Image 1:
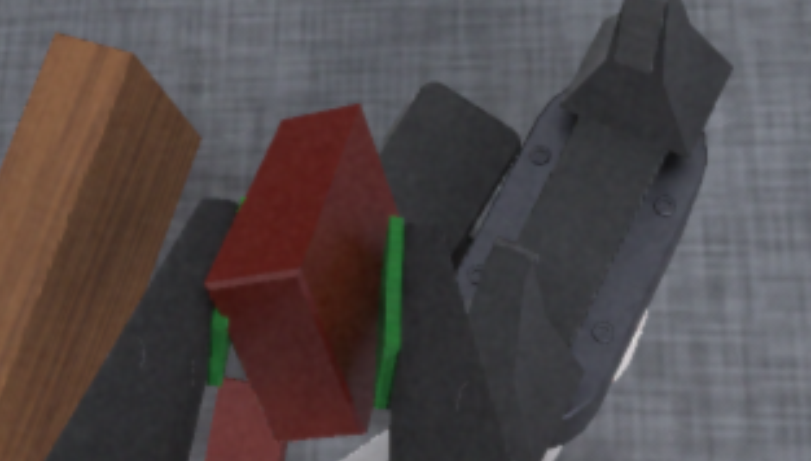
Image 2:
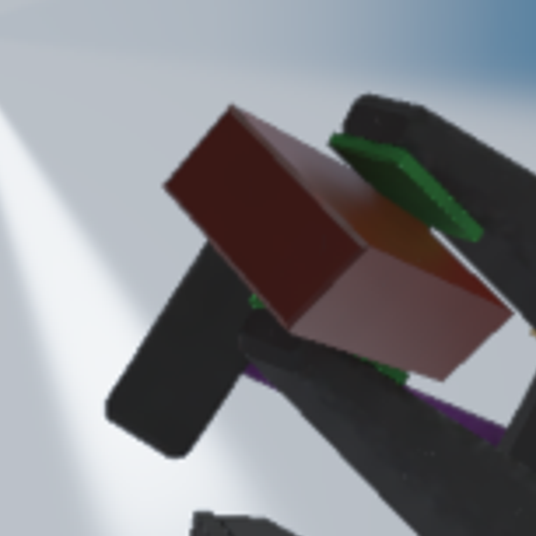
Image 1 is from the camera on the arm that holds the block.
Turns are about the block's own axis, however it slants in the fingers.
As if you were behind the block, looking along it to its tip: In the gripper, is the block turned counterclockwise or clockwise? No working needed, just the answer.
counterclockwise

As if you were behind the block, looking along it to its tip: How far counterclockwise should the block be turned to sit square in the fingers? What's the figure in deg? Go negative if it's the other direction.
-24.6

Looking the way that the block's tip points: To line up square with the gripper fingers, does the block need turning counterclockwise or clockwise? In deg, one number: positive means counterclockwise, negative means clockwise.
-24.6

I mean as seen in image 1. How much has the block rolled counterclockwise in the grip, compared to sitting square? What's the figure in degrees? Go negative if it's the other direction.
24.6
